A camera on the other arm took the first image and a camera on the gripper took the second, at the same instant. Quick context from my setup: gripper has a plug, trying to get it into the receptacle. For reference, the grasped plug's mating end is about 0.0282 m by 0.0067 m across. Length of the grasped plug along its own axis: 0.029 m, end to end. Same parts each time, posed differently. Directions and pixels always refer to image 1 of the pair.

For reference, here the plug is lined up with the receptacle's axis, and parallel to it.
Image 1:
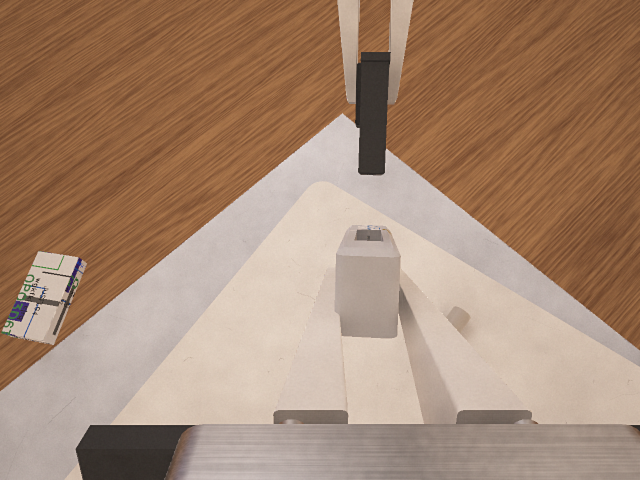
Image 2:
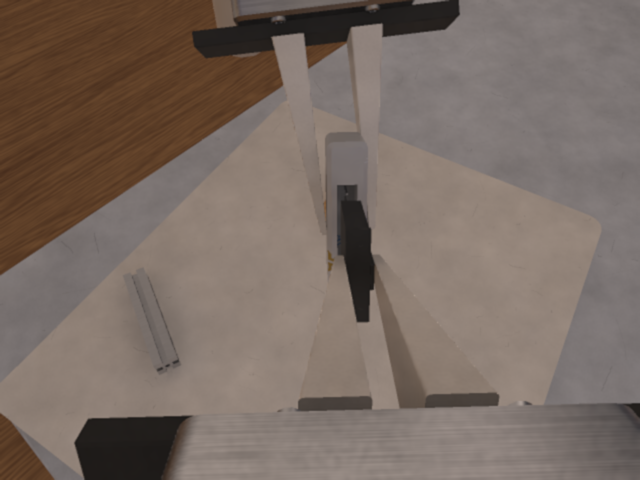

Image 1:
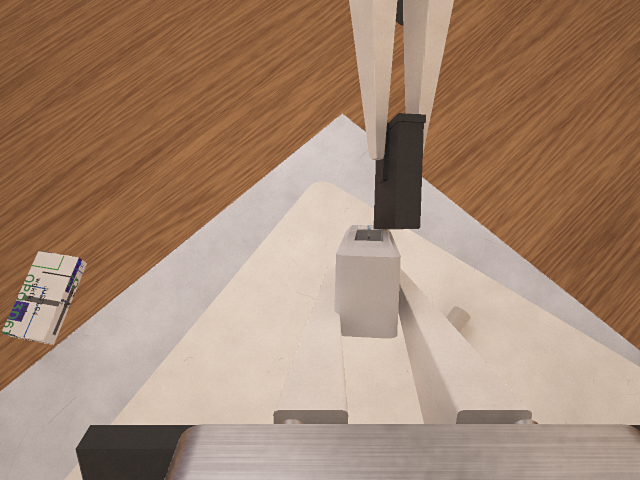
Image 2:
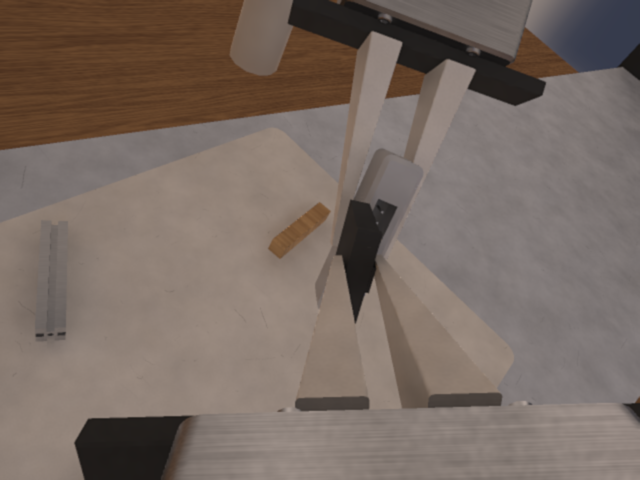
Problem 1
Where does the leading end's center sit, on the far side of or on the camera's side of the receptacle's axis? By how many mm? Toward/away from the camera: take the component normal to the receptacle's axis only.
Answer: Far side, 2 mm
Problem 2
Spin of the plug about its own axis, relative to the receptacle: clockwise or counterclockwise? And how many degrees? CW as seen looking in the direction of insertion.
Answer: Counterclockwise, 10.5°
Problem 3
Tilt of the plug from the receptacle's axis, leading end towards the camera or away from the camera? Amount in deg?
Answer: Towards, 6.3°
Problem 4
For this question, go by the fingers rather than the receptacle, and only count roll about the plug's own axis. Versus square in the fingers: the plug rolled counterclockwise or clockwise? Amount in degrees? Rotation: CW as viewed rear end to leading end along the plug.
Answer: Clockwise, 14.1°
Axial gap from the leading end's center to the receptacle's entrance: 2 mm

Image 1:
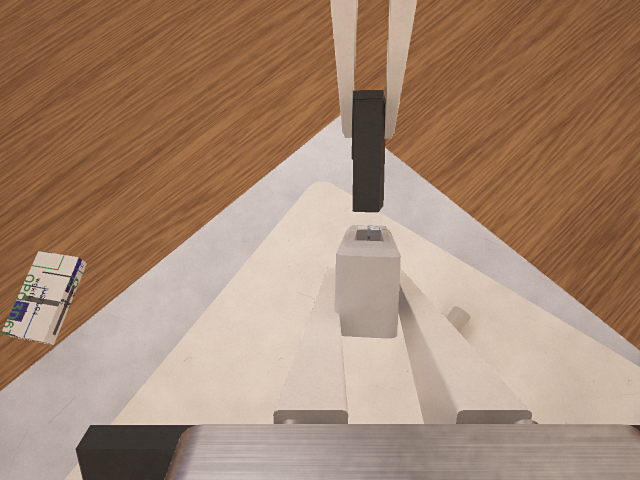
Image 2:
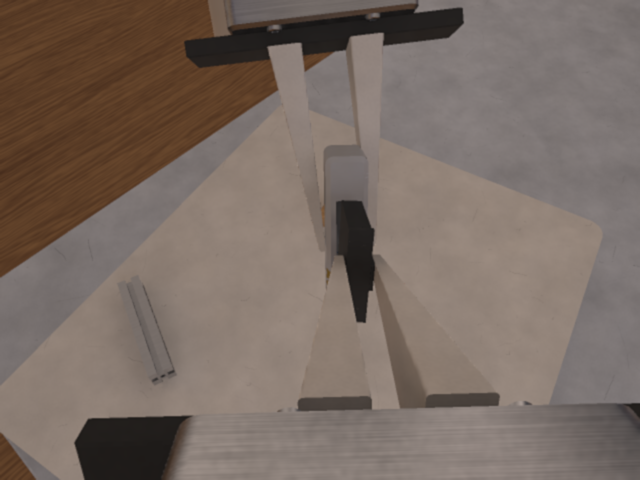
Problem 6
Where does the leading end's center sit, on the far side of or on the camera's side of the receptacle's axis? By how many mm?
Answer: Camera's side, 3 mm
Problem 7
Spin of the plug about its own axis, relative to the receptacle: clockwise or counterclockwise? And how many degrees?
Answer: Clockwise, 3.8°
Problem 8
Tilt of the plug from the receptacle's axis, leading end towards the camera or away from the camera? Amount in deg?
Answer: 0.0°
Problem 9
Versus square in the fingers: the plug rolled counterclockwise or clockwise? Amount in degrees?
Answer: Clockwise, 3.8°
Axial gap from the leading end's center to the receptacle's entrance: 7 mm

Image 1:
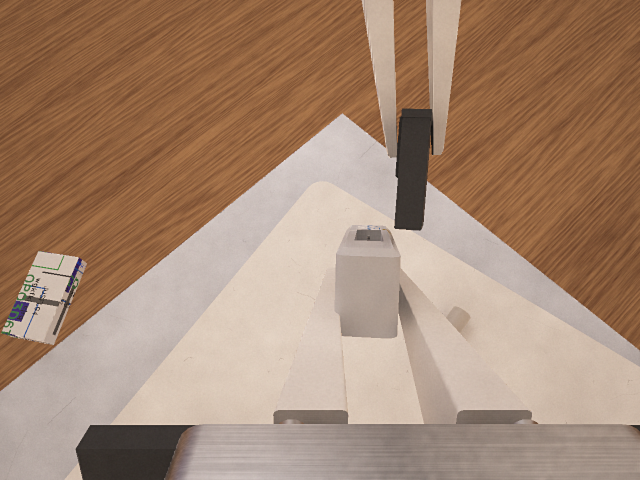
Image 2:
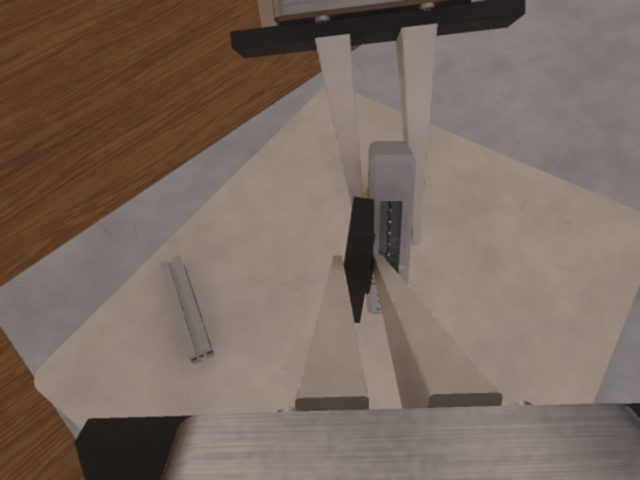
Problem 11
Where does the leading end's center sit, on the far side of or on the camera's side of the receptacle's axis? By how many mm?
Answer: Camera's side, 2 mm
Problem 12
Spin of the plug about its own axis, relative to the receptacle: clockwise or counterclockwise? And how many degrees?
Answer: Clockwise, 7.3°
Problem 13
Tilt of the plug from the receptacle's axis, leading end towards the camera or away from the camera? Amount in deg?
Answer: Towards, 2.1°
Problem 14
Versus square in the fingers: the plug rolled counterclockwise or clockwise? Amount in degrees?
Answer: Clockwise, 7.0°
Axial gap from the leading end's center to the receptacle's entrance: 3 mm
